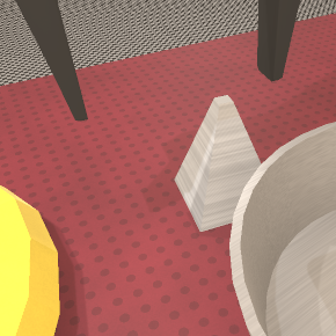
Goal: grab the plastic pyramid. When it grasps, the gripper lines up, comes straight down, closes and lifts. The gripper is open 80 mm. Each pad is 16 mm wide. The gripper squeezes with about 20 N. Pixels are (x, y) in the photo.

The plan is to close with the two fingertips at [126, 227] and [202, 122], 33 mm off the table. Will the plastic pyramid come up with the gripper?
No.
